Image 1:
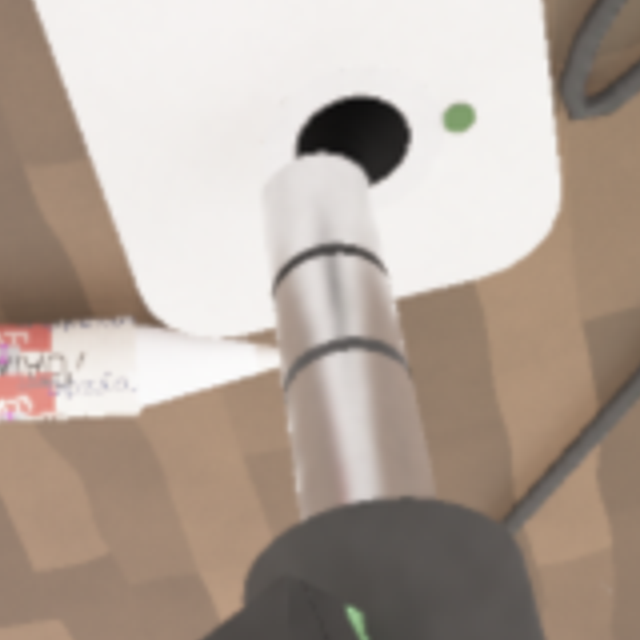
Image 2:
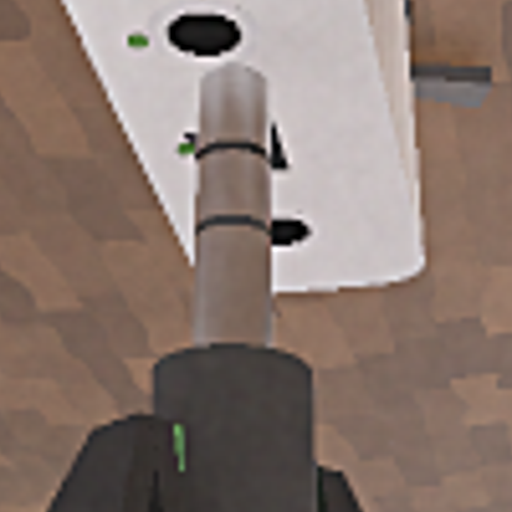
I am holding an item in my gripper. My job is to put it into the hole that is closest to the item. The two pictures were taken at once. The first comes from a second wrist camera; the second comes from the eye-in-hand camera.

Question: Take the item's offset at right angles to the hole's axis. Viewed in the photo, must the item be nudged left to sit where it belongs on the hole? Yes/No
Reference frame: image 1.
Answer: No

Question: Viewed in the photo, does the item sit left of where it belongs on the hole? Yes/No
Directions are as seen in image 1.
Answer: Yes

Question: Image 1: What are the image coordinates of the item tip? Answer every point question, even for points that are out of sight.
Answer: (312, 190)

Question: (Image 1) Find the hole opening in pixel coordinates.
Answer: (352, 144)

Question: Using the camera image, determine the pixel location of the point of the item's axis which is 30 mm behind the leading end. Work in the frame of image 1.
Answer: (382, 589)

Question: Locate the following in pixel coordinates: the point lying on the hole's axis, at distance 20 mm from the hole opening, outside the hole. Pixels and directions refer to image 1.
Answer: (405, 363)

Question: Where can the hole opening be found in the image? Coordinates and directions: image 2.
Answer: (204, 34)

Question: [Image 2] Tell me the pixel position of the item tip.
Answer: (234, 77)

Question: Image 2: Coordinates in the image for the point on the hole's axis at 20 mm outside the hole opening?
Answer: (195, 218)

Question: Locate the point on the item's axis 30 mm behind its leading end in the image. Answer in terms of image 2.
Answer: (232, 375)

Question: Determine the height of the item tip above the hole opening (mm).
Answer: 5 mm

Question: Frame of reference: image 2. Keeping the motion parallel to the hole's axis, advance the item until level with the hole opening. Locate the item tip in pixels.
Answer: (235, 37)

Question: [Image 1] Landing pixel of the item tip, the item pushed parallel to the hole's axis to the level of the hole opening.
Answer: (303, 145)
